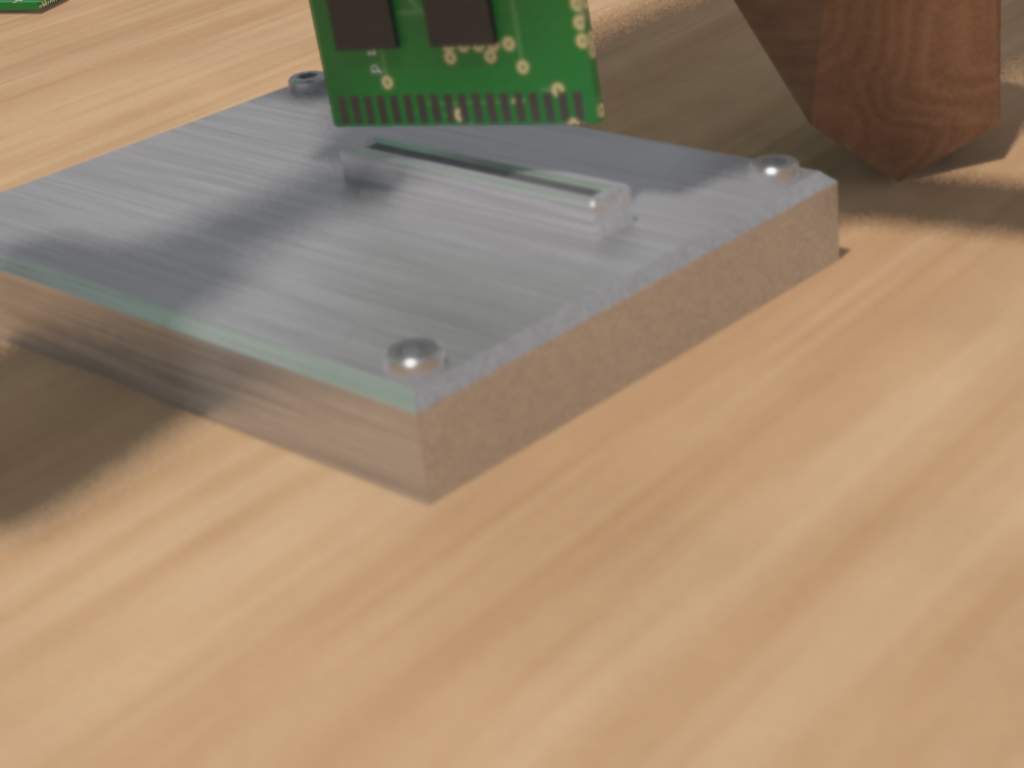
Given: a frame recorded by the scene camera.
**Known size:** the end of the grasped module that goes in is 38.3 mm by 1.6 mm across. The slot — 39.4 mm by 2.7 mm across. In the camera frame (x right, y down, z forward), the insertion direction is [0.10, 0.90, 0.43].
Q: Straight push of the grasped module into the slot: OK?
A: No. Swing the grasped module's back end 3 deg right and 4 deg towards the camera, pivoting on its tip. Turn it 13 deg clockwise, as seen from its back end. Shift the grasped module 1.0 mm right and 0.9 mm away from the camera. Then push it straight in.
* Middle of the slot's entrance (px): [477, 164]
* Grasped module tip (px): [464, 124]
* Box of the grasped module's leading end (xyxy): [334, 120, 604, 127]
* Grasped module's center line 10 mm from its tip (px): [449, 43]
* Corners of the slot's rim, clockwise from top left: [361, 144], [376, 138], [606, 186], [591, 194]
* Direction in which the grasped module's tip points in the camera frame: [0.16, 0.91, 0.38]
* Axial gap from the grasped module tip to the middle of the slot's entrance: 5.7 mm
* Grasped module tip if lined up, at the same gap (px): [472, 120]
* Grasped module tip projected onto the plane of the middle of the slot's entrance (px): [469, 168]
